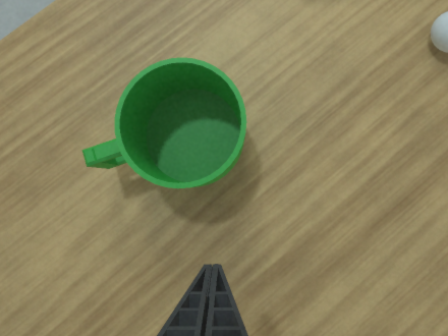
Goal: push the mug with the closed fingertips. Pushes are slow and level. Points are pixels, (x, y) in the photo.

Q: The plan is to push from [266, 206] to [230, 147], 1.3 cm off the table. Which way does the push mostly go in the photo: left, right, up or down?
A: up

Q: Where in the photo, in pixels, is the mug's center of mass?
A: [182, 133]

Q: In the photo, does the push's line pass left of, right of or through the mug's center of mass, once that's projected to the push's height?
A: Right of it

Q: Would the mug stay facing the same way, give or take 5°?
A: No
